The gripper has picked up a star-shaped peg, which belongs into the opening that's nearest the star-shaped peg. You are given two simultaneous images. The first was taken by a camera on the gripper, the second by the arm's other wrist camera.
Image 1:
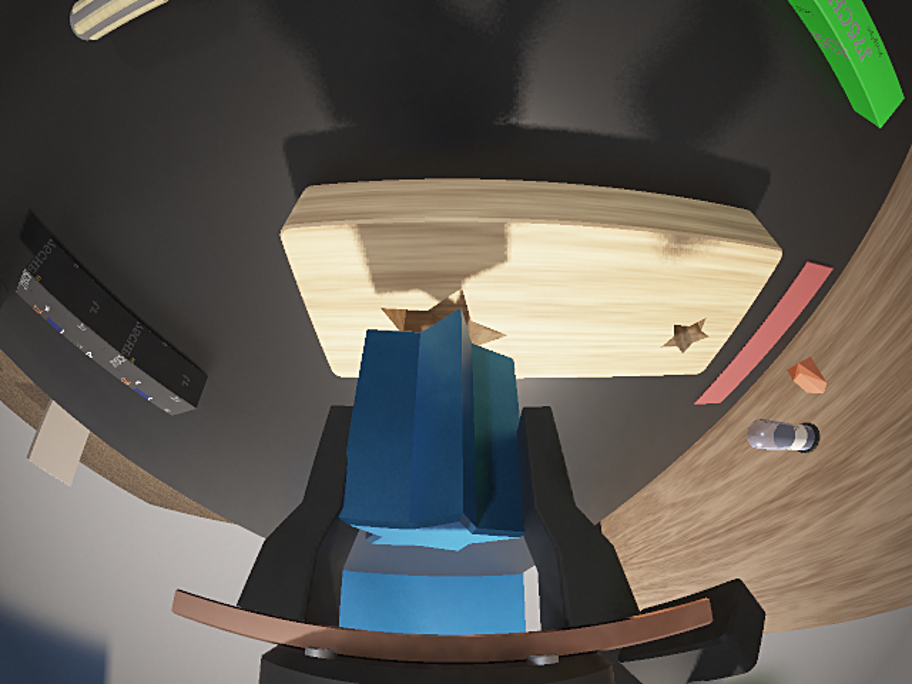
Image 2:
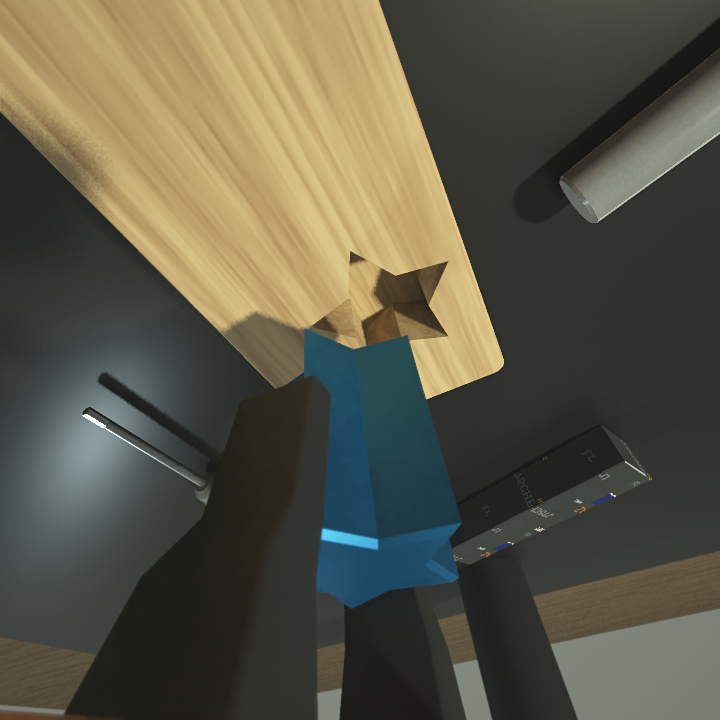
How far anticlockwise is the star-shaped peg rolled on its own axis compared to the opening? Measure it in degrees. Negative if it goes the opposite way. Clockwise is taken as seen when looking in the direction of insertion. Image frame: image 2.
0
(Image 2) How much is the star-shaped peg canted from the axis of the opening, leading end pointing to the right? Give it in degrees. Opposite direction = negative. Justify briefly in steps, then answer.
Leading end at [346, 379]
50 mm back along its center line: [364, 556]
If it were straight, that would be at [364, 556]
The difference has a component of 0.0 px to the right
At about 4.97 px/mm, that's 0.0 / 4.97 = 0.0 mm
Its rear end leans asin(0.0 / 50) = 0° that way
So: 0
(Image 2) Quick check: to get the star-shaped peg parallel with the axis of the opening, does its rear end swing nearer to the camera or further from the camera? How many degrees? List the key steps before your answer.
If it were straight, the star-shaped peg would be seen about 45° from end-on
It's seen about 45° from end-on
Its rear end leans 45 - 45 = 0°
So: 0 degrees
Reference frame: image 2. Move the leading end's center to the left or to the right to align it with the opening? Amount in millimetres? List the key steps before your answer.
Leading end at [346, 379], opening at [386, 313]
Gap along the axis ≈ 21.2 mm
Pushed straight in, it lands at [342, 333]
Its miss has a component of 46.7 px to the left
Scale that way ≈ 3.09 px/mm
Offset = 46.7 / 3.09 = 15.1 mm
So: 15.1 mm right
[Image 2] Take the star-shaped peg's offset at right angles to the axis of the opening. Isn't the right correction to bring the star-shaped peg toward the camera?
Yes
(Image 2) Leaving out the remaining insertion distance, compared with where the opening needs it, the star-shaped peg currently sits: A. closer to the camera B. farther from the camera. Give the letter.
B
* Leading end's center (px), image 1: [436, 355]
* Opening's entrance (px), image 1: [440, 335]
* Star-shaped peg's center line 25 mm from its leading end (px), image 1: [433, 431]
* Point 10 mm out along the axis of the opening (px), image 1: [439, 357]
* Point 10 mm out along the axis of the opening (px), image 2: [390, 332]
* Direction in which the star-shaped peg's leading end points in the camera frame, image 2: [-0.09, -0.68, 0.73]
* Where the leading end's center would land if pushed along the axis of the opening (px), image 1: [438, 304]
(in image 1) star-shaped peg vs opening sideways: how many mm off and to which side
1.0 mm, left
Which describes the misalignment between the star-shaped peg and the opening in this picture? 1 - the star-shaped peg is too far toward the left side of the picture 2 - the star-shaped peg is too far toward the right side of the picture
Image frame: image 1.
1
